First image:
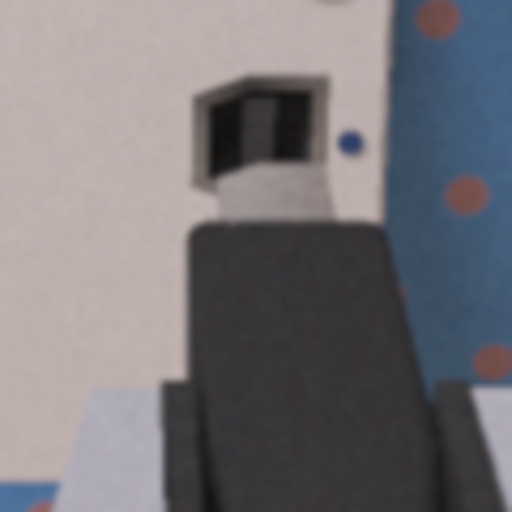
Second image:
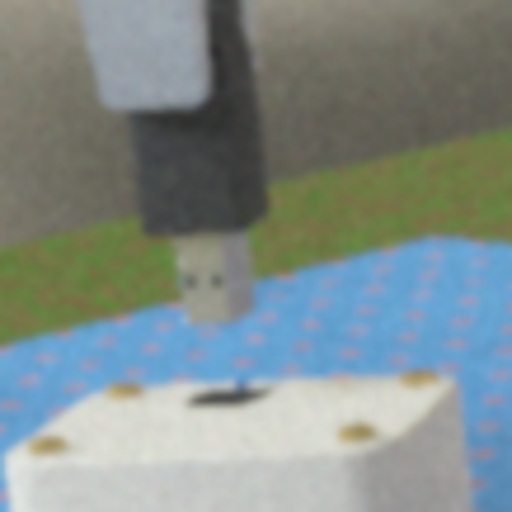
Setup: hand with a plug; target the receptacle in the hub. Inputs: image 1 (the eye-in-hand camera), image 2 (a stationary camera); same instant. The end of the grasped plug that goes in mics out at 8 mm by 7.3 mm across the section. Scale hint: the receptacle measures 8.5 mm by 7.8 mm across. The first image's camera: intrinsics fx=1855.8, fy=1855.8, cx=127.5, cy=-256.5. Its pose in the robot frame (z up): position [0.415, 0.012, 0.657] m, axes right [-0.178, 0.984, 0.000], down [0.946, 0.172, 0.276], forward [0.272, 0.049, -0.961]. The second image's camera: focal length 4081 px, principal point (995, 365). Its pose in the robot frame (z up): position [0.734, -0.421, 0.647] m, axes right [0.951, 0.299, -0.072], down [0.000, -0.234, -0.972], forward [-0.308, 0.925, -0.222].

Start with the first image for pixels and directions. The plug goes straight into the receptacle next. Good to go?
Yes. It's lined up and straight, so guide it straight in.
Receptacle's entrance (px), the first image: (259, 141)
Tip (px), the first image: (269, 214)
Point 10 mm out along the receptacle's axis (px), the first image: (269, 211)
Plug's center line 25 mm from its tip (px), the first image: (303, 448)
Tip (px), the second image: (217, 319)
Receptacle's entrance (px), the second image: (226, 398)
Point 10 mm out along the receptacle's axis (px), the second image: (218, 321)
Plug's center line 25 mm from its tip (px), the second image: (195, 125)
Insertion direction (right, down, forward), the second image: [0.07, 0.97, 0.22]
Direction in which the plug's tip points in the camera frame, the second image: [0.07, 0.97, 0.22]
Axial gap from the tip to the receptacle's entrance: 10.3 mm
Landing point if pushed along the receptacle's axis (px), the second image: (226, 398)
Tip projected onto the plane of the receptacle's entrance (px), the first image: (259, 141)
